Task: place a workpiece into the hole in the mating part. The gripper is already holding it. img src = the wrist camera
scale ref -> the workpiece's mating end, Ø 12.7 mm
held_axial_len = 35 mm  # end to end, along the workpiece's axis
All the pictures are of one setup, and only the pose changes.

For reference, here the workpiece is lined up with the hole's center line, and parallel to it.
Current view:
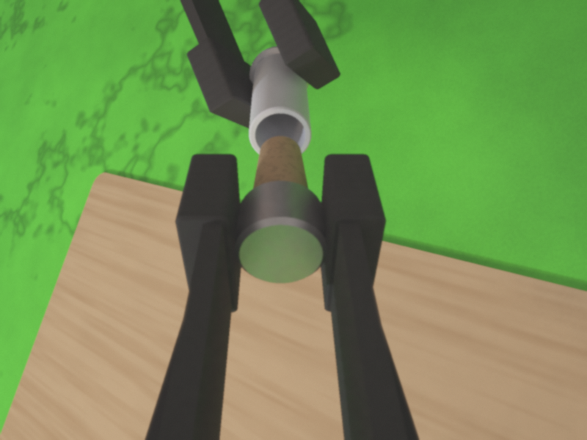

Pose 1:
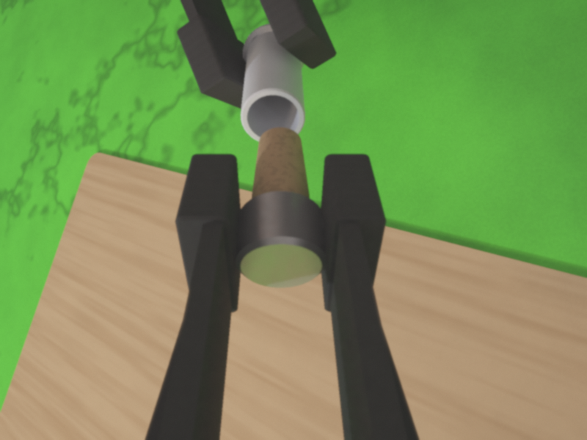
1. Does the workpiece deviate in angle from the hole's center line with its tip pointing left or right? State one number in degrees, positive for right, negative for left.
0
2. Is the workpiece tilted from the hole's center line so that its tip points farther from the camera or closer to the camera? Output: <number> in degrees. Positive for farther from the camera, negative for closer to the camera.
-8
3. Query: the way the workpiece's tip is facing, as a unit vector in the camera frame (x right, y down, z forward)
[-0.02, -0.78, 0.62]

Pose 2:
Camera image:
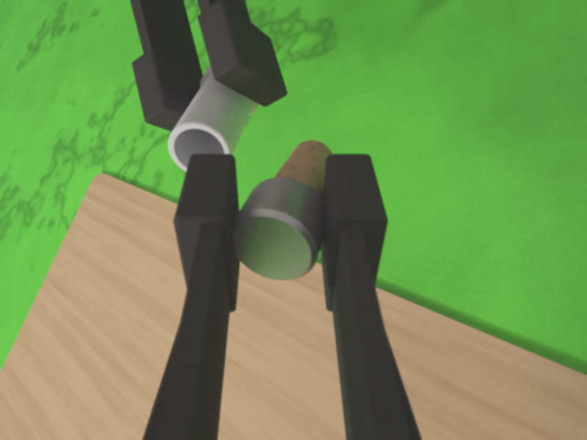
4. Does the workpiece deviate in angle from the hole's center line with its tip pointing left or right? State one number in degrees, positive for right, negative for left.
9
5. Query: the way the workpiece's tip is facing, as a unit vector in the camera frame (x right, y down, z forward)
[0.27, -0.59, 0.76]

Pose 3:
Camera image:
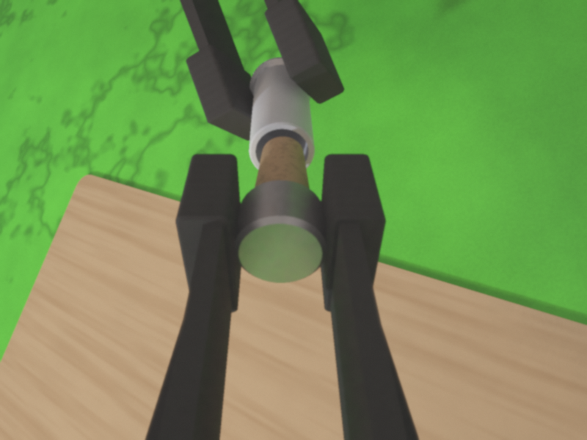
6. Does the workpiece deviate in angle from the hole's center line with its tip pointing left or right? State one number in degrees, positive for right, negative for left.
1
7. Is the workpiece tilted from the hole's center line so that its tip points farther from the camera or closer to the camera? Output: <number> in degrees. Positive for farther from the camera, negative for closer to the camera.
0
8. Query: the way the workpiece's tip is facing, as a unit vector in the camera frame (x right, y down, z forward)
[0.00, -0.64, 0.77]

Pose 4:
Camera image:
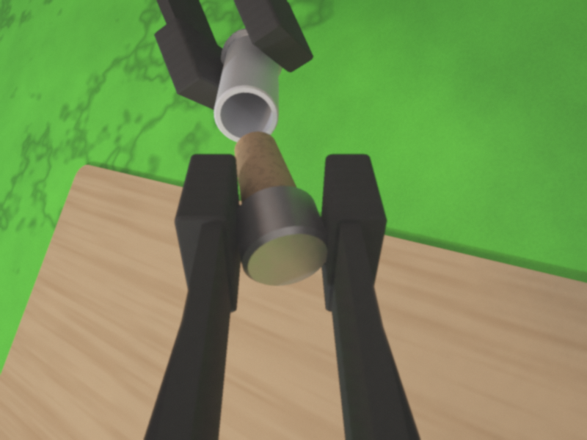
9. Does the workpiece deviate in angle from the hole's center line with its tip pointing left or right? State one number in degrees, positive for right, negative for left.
-13
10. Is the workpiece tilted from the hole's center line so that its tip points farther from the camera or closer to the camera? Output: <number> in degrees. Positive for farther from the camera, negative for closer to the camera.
-5
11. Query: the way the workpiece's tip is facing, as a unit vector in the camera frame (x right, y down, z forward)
[-0.23, -0.72, 0.66]

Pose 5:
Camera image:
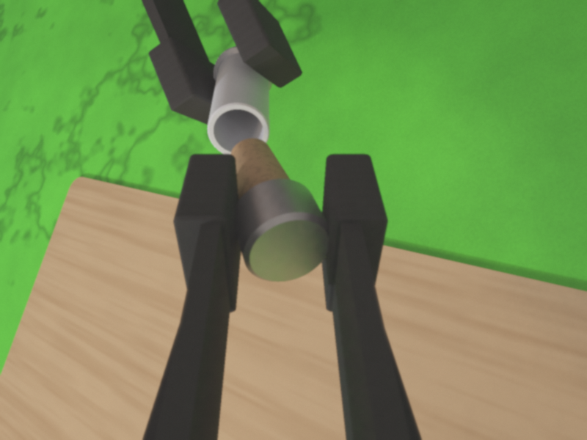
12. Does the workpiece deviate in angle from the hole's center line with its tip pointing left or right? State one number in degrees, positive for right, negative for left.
-14
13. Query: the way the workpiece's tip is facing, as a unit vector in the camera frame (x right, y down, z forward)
[-0.28, -0.62, 0.74]

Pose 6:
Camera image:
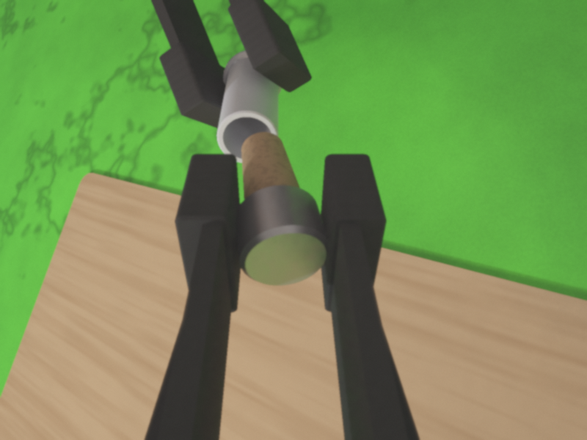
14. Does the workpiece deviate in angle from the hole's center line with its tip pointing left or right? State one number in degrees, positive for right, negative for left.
-9
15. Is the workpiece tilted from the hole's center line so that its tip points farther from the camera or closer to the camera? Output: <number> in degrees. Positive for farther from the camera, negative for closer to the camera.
-4
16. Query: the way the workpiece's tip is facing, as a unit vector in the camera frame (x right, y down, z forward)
[-0.17, -0.71, 0.68]

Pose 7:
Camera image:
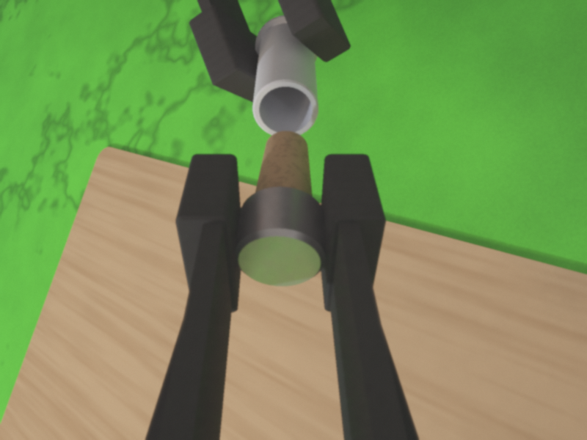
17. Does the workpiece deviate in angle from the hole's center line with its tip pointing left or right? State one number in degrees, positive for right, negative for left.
2
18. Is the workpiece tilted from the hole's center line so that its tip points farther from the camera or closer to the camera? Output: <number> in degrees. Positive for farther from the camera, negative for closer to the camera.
-4
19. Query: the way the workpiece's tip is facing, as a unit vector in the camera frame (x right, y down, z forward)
[0.03, -0.73, 0.68]
